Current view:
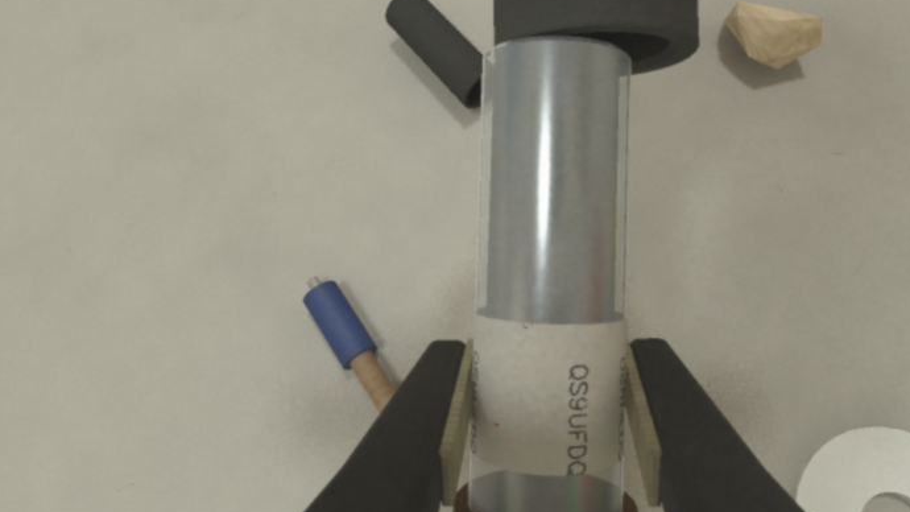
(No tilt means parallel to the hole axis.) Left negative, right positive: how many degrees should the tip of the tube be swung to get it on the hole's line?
-3°

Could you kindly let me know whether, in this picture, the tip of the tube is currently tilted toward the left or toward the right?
The tip is tilted toward the right.

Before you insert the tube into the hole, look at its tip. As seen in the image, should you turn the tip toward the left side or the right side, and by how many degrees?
The left side, 3 degrees

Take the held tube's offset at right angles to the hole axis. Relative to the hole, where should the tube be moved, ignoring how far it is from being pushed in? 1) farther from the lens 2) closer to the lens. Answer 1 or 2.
1

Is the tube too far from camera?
No

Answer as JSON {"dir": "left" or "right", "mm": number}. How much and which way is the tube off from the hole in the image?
{"dir": "left", "mm": 6.3}

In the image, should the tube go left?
No
